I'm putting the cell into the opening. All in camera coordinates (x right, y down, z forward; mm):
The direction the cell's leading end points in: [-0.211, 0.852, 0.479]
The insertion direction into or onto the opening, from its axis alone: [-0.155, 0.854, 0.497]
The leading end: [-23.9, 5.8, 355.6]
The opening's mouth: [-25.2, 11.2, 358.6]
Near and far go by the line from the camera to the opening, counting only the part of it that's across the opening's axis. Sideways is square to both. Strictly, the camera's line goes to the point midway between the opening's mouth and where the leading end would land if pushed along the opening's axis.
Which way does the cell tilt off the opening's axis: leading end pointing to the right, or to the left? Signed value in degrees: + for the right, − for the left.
-3

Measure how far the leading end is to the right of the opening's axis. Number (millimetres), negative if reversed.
0.3

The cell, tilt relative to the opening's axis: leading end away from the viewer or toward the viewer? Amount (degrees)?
1° toward

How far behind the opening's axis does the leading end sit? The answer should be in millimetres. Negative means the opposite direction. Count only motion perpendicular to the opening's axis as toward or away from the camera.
0.1
